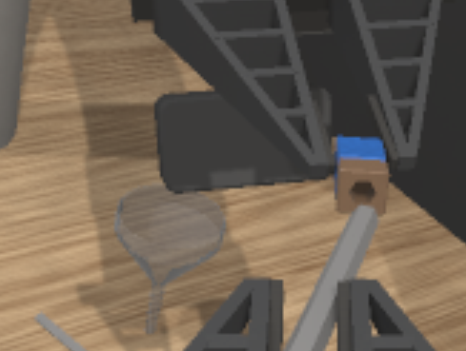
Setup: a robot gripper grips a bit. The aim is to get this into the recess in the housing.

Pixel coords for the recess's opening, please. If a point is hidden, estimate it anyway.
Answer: (362, 192)

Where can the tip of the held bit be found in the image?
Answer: (365, 217)

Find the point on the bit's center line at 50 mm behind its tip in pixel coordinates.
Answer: (306, 346)

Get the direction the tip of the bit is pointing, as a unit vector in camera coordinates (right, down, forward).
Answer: [0.21, -0.35, 0.91]

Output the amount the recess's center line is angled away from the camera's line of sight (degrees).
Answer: 22 degrees

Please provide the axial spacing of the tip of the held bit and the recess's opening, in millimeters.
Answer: 29 mm

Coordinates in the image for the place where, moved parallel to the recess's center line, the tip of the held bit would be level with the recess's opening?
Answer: (357, 163)

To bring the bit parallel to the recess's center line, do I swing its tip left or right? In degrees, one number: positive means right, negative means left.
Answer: -12

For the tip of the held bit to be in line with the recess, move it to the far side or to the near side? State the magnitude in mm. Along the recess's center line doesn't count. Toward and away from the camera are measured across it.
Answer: far side, 7 mm

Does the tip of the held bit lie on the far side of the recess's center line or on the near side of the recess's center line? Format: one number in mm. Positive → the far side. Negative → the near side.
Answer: -7

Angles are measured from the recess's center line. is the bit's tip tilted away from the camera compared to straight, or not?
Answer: yes

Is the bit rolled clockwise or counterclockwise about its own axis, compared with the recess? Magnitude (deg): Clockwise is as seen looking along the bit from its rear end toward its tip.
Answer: Hard to tell from this view: probably between 24 degrees clockwise and 4 degrees counterclockwise. I'd look again from closer, or from another side.

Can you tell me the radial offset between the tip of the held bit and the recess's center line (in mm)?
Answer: 7 mm
